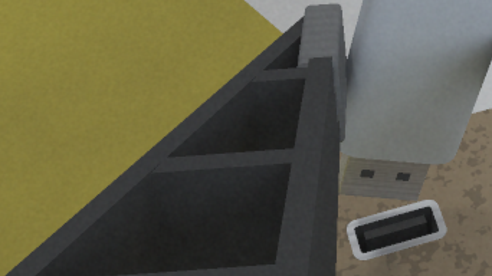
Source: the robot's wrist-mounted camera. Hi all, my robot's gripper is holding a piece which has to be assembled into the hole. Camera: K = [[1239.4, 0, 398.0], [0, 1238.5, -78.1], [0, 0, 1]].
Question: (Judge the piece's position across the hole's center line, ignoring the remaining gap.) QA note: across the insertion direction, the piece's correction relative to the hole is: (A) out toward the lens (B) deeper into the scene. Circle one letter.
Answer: A
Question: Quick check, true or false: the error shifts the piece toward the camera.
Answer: False
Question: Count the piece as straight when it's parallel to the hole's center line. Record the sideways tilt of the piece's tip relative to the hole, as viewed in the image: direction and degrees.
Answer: Left, 16°
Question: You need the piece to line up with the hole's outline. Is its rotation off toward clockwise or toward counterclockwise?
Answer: It's off toward clockwise.
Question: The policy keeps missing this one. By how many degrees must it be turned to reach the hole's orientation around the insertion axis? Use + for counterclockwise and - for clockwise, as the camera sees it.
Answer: 13°
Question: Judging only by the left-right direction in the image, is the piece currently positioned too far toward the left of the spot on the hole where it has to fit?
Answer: Yes
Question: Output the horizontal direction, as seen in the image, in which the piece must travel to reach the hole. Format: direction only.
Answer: right
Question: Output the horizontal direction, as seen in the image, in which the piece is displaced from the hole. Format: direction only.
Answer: left
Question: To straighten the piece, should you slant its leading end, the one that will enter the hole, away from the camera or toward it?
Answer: away
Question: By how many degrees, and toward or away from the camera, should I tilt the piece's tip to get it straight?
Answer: 3 degrees, away from the camera.
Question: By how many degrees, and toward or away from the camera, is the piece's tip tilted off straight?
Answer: 3 degrees, toward the camera.
